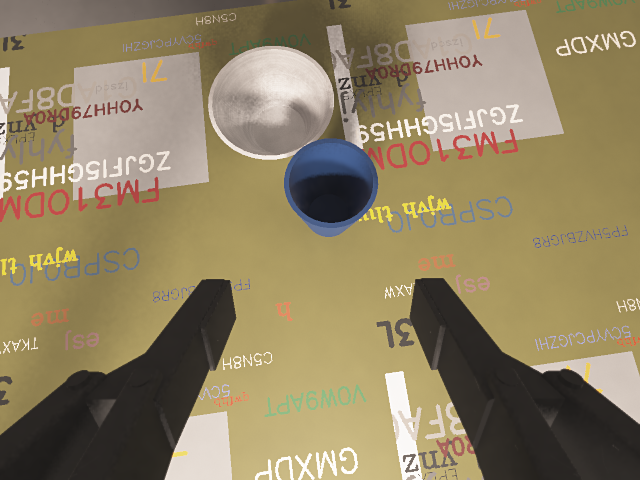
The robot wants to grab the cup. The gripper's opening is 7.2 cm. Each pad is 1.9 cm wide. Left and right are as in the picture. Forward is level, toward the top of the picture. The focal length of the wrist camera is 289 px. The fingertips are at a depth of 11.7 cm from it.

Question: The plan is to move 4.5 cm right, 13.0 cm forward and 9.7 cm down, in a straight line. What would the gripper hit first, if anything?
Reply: The cup

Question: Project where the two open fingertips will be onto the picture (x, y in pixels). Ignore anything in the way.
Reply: (333, 132) and (421, 132)

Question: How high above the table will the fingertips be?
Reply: 6.0 cm

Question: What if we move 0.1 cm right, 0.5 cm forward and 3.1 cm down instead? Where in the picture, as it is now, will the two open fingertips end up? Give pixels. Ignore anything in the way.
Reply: (254, 287) and (395, 287)

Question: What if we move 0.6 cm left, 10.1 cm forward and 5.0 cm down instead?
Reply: (256, 134) and (370, 133)

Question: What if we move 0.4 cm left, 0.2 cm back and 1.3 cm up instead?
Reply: (211, 305) and (413, 304)

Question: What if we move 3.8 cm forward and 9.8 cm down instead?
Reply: (275, 244) and (369, 244)
